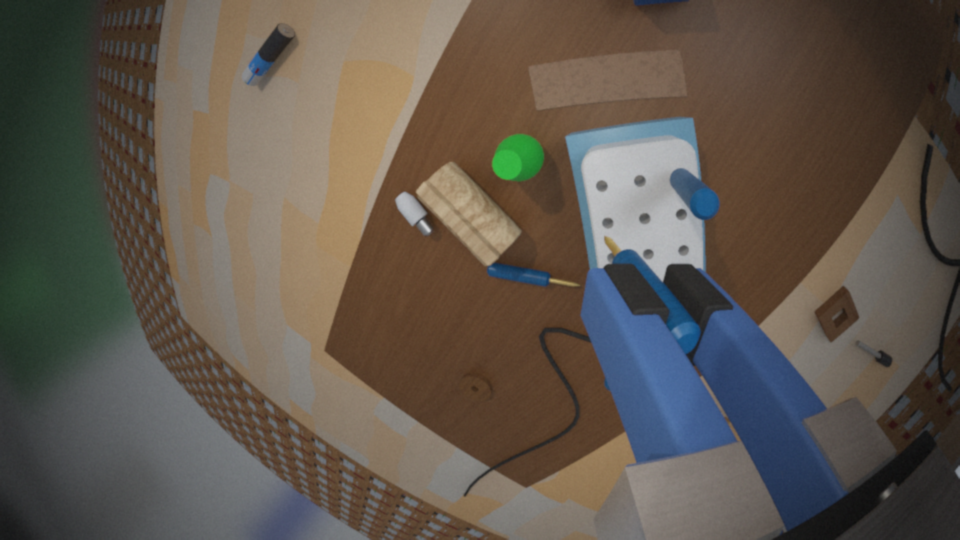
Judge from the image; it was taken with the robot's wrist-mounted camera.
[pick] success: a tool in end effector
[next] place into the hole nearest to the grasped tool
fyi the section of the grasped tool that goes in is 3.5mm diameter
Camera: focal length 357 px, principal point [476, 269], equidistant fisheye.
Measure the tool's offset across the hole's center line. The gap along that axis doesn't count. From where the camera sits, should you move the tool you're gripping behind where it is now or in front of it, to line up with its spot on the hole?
Behind

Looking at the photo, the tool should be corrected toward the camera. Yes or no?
No

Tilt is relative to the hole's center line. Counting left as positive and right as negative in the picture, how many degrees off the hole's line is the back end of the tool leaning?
-20°

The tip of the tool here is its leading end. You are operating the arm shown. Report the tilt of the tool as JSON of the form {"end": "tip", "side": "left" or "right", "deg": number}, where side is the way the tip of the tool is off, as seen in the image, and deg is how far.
{"end": "tip", "side": "left", "deg": 20}

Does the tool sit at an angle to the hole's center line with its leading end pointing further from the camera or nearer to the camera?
Nearer

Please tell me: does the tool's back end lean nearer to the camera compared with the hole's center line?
No
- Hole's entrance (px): [607, 223]
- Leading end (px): [604, 236]
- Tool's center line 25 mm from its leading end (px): [625, 262]
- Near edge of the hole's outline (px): [608, 217]
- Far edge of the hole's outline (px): [607, 228]
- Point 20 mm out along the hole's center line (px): [607, 236]
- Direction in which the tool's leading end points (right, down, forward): [0.00, -0.46, 0.89]
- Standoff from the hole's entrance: 32.0 mm
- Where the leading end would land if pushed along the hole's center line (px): [605, 214]
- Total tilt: 20°
